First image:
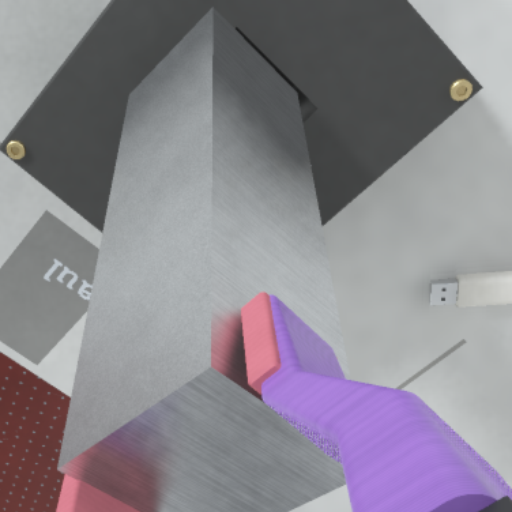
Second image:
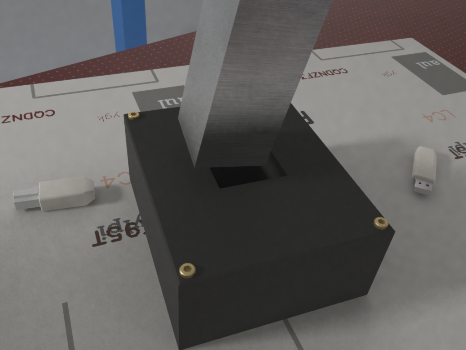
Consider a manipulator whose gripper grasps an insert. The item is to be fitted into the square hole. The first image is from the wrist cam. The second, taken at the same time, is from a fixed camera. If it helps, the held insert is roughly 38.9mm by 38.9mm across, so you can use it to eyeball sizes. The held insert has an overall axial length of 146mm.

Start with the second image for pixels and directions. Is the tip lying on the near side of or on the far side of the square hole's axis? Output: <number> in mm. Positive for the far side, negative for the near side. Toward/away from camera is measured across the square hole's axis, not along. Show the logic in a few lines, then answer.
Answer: The second image: tip at (220, 141), square hole at (241, 159)
The first image: tip at (212, 93), square hole at (237, 111)
Let g be the gap along the axis, d the offset away from the second image's camera, and s the offset to the right in the second image
s ≈ -12.4 mm
In the second image it looks 8.5 mm out along the axis: 0.78 g + 0.63 d + 0.02 s = 8.5
In the first image it looks -8.4 mm across the axis (right is positive): 0.91 d + 0.42 s = -8.4
Solving: g = 14.0 mm, d = -3.5 mm
Answer: -3.5

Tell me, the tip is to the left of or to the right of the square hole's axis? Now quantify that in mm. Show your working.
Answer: Tip at (220, 141), square hole at (241, 159)
Gap along the axis ≈ 14.0 mm
Pushed straight in, it lands at (219, 161)
Its miss has a component of 22.0 px left
Scale that way ≈ 1.78 px/mm
Offset = 22.0 / 1.78 = 12.4 mm
Answer: Left, 12.4 mm

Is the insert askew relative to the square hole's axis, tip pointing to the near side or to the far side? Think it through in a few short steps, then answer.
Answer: Tip at (220, 141)
50 mm back along its center line: (245, 61)
If it were straight, that would be at (226, 55)
The difference has a component of 1.9 px to the near side
At about 0.99 px/mm, that's 1.9 / 0.99 = 1.9 mm
Its rear end leans asin(1.9 / 50) = 2° that way, so its tip points to the far side
Answer: Far side

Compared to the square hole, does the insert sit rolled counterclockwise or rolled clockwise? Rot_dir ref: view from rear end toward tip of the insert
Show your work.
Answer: Across its tip, its midline runs from (185, 141) to (253, 141)
Matched to the square hole, that would run from (186, 142) to (252, 140)
So it's rolled about 2° clockwise
Answer: Clockwise

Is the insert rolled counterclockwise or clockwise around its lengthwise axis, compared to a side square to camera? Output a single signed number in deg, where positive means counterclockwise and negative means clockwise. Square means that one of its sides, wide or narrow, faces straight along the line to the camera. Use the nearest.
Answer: 27

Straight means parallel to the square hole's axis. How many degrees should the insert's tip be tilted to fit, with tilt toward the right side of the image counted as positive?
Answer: 10°

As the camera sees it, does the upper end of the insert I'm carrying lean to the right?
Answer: Yes
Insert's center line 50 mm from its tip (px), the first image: (212, 176)
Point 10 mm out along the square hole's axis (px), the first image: (237, 120)
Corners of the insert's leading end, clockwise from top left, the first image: (213, 6), (297, 92), (212, 167), (129, 94)
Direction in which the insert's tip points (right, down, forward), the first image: [0.04, -0.70, 0.72]
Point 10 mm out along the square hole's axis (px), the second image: (242, 145)
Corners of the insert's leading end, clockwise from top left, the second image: (177, 118), (242, 118), (264, 165), (194, 167)
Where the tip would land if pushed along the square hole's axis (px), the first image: (214, 82)
